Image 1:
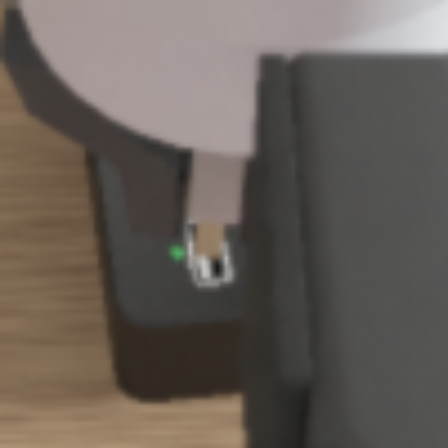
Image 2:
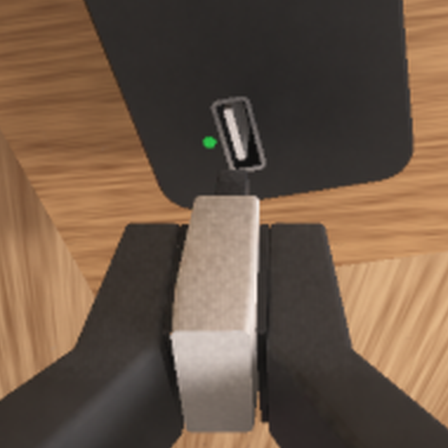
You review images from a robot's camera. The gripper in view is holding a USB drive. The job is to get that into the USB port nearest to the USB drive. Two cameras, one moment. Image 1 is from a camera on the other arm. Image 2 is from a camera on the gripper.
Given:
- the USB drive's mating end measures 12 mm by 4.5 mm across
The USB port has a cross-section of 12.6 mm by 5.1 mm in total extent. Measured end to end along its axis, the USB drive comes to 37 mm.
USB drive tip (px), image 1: [209, 230]
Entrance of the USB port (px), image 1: [207, 251]
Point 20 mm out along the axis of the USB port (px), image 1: [211, 178]
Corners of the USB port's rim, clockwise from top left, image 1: [188, 224], [216, 221], [227, 279], [198, 282]
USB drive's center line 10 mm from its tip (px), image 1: [213, 190]
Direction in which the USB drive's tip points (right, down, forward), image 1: [-0.05, 0.70, 0.72]
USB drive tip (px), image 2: [234, 202]
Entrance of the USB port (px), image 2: [239, 136]
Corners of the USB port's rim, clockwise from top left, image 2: [215, 105], [244, 99], [262, 165], [234, 169]
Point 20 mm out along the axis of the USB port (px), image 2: [227, 202]
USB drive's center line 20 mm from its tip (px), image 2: [226, 284]
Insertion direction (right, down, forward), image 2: [0.03, -0.61, 0.79]
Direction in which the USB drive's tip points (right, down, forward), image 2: [-0.01, -0.58, 0.82]
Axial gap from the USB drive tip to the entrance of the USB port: 12.6 mm
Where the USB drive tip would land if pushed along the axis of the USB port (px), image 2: [241, 162]
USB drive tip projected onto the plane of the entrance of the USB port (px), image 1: [206, 275]
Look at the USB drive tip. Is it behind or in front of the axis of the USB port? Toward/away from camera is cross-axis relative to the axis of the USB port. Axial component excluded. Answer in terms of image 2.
Behind
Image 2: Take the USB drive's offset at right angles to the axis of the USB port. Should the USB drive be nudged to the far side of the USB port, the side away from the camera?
No
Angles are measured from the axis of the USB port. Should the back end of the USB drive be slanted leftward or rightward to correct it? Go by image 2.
It should be slanted leftward.
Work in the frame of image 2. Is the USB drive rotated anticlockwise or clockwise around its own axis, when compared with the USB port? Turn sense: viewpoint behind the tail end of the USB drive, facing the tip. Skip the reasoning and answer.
Clockwise
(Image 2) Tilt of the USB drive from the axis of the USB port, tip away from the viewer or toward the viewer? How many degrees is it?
2.9 degrees away
